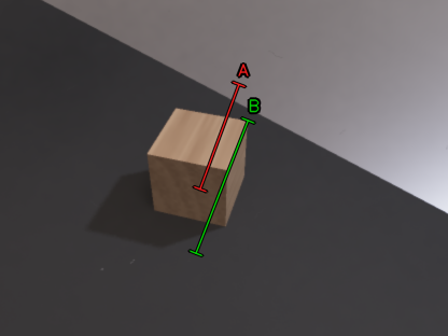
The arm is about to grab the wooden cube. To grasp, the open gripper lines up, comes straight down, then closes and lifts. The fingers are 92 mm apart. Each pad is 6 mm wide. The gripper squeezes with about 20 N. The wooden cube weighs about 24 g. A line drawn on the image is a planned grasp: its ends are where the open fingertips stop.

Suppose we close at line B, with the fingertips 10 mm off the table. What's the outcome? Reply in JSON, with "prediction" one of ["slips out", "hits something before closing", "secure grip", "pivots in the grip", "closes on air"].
{"prediction": "secure grip"}
